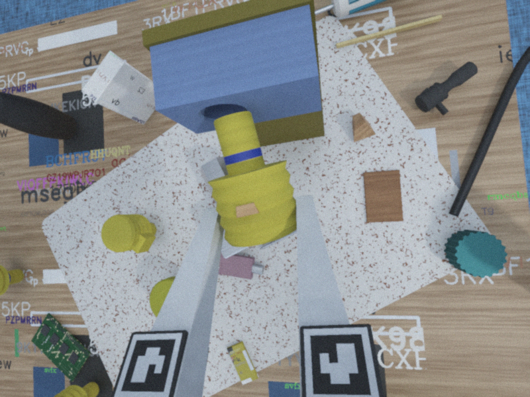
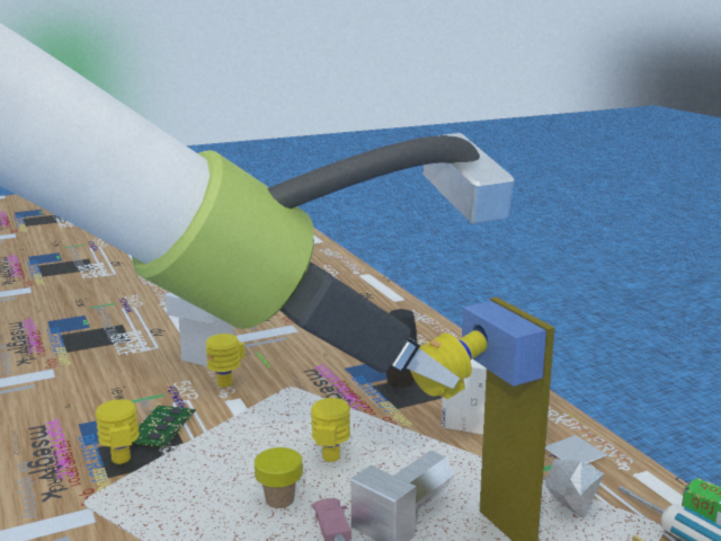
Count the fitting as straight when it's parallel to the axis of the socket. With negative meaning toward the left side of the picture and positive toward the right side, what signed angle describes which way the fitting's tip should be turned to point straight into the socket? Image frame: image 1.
+9.7°
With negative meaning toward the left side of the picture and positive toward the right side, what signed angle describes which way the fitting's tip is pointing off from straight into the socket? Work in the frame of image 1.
-9.7°
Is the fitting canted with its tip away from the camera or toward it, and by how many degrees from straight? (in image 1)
Tip toward the camera, 11.8°
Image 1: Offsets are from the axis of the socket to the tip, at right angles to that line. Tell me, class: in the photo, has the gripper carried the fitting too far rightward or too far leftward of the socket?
It has carried it too far rightward.
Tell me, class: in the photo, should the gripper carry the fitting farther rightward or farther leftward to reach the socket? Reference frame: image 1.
It should carry it farther leftward.
